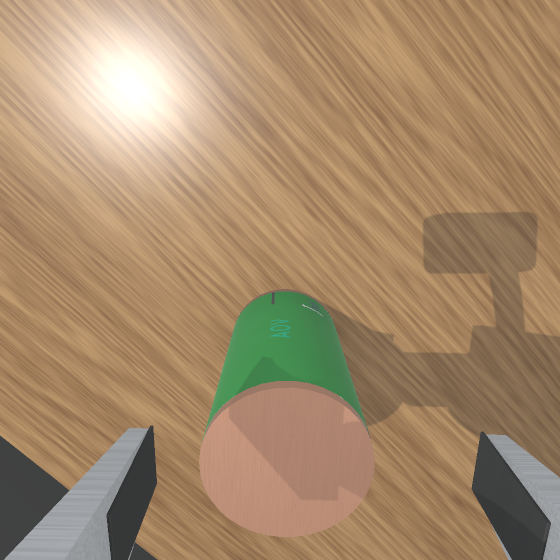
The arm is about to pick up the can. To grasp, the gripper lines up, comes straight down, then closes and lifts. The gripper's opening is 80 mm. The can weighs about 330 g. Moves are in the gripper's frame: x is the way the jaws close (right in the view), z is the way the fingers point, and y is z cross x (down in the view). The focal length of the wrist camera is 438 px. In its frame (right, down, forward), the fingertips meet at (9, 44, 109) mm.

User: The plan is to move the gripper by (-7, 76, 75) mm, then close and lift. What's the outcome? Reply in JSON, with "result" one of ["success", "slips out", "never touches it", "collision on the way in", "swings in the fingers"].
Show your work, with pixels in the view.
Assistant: Open fingertips: (194, 489) and (367, 492)
Their height above the table: 93 mm
Way in: clear.
The fingers overlap it by 29 mm from their tips.
They meet a corner or a slope.
That's too steep for friction to hold.
Answer: {"result": "slips out"}

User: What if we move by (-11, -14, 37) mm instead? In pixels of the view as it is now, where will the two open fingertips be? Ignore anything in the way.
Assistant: (151, 341) and (399, 346)

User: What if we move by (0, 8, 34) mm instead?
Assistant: (185, 407) and (427, 412)
